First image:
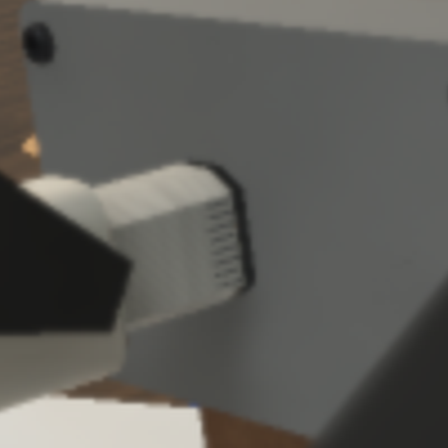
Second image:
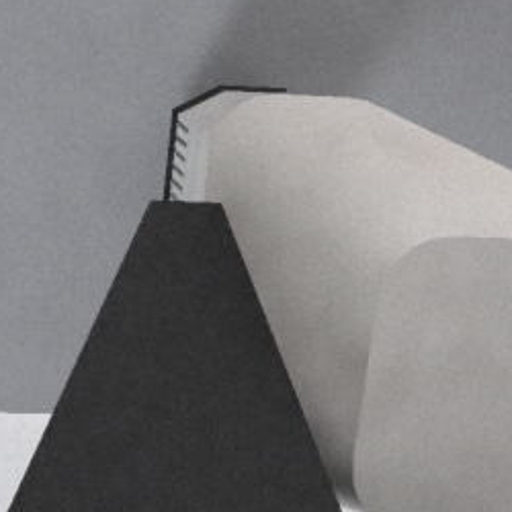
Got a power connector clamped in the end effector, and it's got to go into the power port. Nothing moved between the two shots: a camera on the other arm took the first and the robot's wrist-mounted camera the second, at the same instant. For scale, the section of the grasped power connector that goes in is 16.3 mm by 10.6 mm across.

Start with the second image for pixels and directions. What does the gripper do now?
It's lined up and straight, so slide it straight in.
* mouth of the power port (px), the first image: [223, 231]
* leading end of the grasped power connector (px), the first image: [214, 233]
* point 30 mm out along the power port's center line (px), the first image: [1, 299]
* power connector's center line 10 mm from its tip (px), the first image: [142, 255]
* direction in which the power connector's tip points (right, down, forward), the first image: [0.70, -0.20, 0.68]
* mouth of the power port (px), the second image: [221, 169]
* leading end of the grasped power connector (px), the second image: [225, 173]
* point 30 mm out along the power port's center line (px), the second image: [345, 278]
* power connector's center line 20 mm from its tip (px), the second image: [302, 240]
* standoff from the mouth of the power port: 1.4 mm
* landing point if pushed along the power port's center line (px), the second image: [221, 169]
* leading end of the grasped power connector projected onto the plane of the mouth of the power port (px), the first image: [223, 230]
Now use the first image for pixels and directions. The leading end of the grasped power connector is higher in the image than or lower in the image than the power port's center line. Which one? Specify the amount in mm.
0.1 mm higher
